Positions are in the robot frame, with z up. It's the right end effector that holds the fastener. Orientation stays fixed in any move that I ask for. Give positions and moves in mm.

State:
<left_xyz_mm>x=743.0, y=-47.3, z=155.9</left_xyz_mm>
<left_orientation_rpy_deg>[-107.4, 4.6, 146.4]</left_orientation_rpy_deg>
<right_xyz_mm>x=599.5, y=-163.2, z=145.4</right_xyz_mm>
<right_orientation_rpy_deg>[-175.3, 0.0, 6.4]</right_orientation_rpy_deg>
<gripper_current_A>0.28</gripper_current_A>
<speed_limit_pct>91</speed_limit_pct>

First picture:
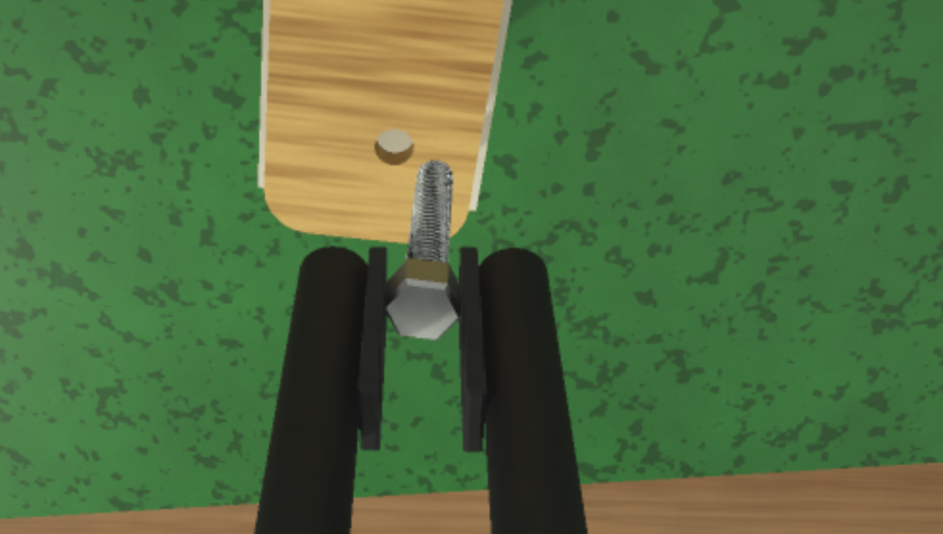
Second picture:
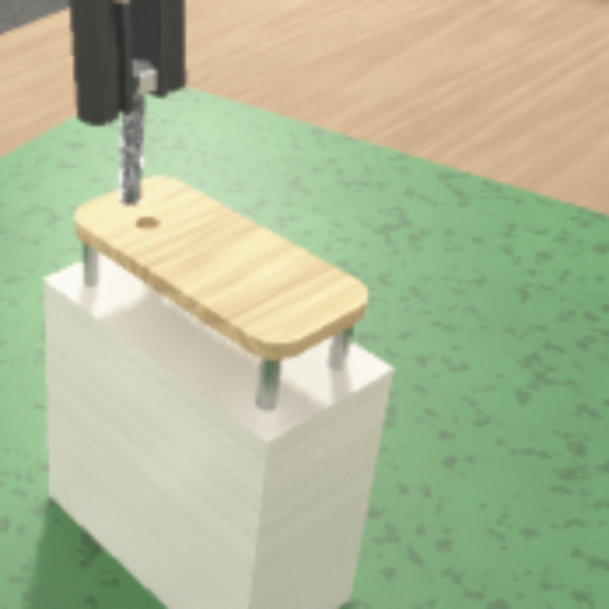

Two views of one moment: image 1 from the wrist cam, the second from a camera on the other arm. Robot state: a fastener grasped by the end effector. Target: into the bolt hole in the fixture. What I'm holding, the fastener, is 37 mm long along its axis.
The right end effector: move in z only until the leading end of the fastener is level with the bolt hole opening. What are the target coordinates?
x=599.5, y=-163.2, z=135.8
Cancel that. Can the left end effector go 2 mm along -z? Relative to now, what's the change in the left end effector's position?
x=0.0, y=0.0, z=-2.0
